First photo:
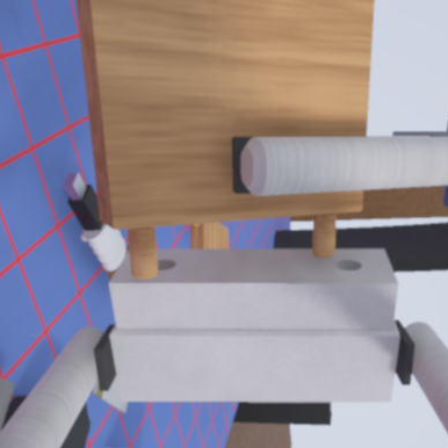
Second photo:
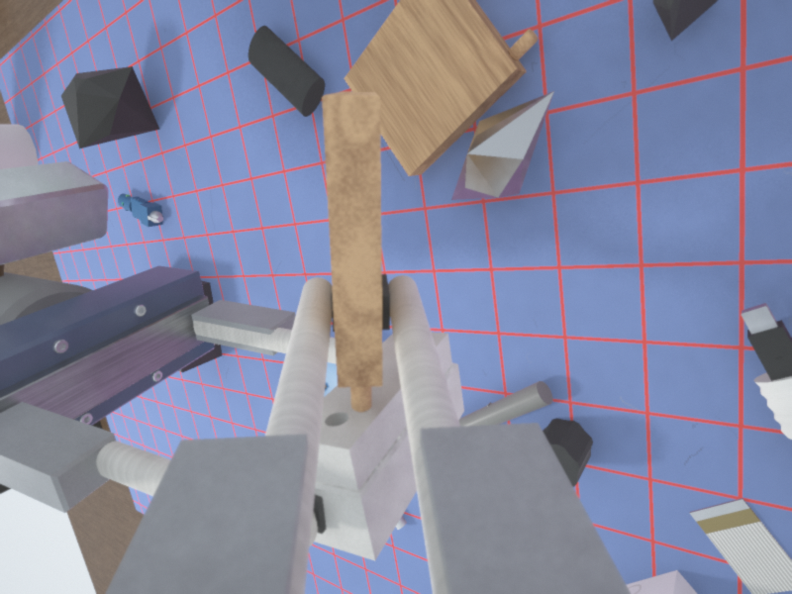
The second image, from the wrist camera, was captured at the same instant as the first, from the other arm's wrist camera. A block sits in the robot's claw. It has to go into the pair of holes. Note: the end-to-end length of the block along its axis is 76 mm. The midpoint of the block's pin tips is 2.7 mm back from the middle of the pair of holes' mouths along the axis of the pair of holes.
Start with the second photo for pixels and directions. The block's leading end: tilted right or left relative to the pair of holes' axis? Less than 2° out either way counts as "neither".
left
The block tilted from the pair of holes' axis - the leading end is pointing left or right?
left
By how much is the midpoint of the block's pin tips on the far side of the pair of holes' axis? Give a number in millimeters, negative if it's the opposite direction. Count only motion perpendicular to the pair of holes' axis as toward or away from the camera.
5.9
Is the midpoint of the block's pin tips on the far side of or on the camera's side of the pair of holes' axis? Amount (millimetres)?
far side, 5.9 mm
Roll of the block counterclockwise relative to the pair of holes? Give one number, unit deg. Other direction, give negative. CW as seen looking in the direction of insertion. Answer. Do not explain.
29
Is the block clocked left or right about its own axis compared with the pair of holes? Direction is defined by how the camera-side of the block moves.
right
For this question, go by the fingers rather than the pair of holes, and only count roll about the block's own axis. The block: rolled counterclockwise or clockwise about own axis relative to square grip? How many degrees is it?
clockwise, 2°
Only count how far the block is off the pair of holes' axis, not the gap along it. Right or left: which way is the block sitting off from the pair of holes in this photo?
left
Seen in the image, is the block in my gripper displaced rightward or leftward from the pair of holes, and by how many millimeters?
Leftward, 3.6 mm
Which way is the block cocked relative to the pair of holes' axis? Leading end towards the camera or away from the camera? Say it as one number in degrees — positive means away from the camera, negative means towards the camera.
6
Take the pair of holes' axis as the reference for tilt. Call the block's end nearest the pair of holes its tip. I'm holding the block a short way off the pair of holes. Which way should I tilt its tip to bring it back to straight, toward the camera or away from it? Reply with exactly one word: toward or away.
toward
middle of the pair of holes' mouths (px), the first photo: (255, 265)
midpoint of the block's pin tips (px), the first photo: (241, 265)
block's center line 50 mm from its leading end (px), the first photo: (236, 9)
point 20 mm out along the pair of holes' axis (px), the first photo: (253, 180)
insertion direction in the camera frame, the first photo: [0.00, 0.85, 0.53]
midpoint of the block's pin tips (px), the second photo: (362, 362)
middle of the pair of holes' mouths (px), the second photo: (377, 376)
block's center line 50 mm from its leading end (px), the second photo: (358, 199)
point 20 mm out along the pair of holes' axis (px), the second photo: (365, 314)
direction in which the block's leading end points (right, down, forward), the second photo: [0.00, 0.91, 0.40]
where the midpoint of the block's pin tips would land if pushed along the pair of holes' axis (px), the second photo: (364, 370)
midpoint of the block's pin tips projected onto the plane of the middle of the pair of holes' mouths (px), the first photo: (241, 276)
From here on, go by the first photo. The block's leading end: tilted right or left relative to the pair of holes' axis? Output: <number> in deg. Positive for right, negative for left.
-1
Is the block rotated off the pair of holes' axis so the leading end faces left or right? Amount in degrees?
left, 1°
